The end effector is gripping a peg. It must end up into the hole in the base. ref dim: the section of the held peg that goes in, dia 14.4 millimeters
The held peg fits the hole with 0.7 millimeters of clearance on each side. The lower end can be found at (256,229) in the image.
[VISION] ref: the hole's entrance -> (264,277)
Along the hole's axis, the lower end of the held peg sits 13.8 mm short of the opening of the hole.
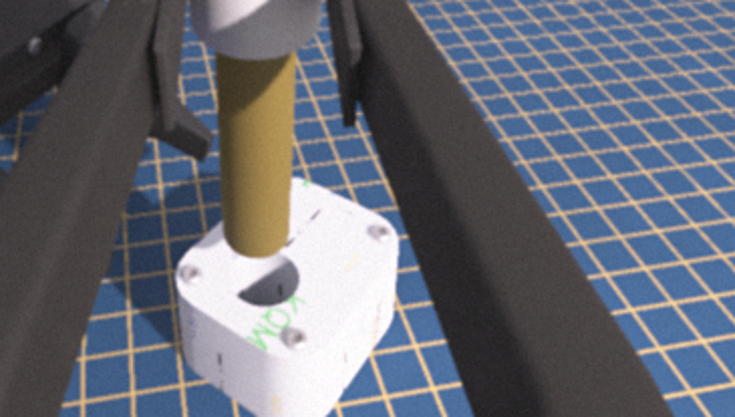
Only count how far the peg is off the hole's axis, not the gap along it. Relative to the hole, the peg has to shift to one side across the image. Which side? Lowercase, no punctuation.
right
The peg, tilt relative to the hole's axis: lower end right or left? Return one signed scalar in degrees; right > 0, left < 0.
-0.7
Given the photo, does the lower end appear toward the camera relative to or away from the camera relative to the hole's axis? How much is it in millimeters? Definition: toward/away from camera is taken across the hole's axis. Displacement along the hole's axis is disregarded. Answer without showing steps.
0.4 mm away
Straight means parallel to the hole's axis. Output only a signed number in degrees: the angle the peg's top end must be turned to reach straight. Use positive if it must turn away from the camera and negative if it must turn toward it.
9.8
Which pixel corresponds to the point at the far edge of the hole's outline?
(263,250)
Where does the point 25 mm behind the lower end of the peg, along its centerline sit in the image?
(255,151)
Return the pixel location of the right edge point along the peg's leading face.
(289,229)
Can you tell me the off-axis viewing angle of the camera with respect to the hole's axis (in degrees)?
42.2
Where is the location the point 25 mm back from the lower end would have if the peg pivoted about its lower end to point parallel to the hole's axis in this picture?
(254,136)
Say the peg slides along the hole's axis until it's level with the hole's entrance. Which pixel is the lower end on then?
(257,276)
